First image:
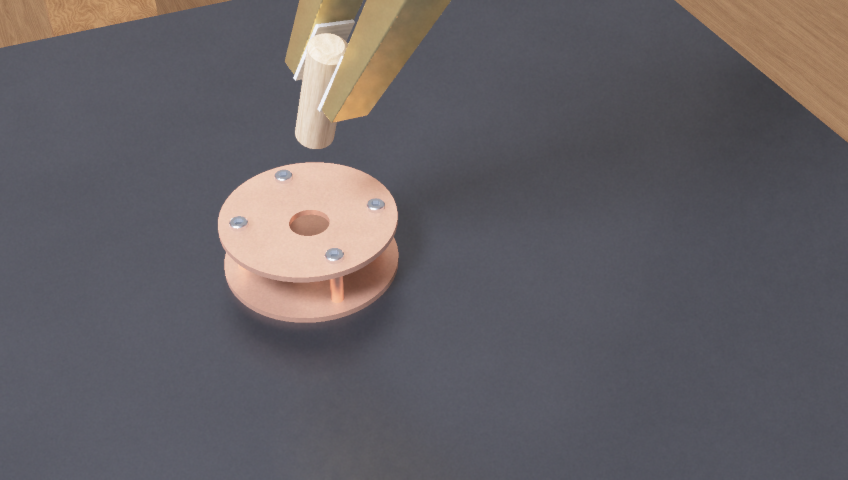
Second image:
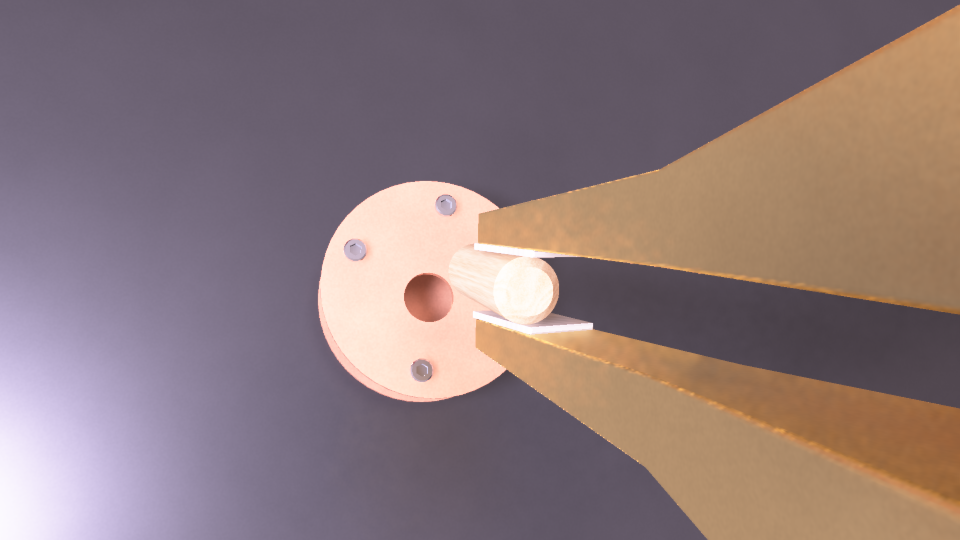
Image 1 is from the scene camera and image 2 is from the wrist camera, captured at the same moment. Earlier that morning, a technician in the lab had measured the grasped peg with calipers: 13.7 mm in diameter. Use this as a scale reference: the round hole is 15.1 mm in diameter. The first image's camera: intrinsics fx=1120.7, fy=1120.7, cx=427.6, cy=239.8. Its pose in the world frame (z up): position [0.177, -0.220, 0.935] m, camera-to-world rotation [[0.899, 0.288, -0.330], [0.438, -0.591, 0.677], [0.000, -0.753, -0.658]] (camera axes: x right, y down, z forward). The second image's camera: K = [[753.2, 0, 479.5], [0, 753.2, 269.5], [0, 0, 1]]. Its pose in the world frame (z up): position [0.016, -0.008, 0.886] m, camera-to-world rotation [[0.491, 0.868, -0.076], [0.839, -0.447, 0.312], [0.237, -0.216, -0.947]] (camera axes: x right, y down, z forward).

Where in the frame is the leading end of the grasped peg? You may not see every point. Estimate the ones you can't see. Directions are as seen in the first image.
(314, 137)
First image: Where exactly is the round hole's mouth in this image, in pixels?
(309, 222)
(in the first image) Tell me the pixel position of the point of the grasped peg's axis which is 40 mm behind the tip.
(327, 58)
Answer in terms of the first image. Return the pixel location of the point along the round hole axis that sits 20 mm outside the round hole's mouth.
(305, 180)
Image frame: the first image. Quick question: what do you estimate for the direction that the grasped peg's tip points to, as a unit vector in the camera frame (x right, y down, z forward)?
[-0.19, 0.56, 0.81]
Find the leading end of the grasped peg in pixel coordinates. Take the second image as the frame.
(473, 269)
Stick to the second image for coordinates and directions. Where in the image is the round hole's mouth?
(428, 297)
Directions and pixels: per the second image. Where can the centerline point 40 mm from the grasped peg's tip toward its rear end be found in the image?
(519, 287)
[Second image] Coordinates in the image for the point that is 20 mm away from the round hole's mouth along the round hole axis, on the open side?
(441, 284)
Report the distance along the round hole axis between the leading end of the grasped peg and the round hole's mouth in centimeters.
3.6 cm
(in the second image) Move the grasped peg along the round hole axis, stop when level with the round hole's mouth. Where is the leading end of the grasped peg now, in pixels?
(445, 296)
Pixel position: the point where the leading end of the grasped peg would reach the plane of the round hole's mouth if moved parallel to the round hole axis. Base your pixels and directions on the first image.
(320, 216)
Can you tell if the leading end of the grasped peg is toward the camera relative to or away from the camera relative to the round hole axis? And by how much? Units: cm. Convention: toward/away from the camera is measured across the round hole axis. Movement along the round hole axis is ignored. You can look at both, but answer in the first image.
Away, 0.3 cm
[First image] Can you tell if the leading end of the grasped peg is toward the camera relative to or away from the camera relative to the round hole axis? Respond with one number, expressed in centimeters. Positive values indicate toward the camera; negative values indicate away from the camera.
-0.3
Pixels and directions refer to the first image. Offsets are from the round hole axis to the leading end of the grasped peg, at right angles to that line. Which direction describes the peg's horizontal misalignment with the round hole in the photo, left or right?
Right
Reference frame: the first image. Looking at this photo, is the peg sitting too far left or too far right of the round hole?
It's sitting too far right.
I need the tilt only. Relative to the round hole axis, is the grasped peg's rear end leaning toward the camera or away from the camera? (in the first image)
Toward
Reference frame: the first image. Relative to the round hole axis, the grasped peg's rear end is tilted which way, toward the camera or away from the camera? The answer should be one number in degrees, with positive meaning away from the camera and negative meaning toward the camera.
-15
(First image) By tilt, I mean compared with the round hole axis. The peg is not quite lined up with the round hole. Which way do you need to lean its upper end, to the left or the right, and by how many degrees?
To the left, 9°
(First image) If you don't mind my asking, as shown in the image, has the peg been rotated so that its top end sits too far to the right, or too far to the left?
Its top end sits 9° too far to the right.
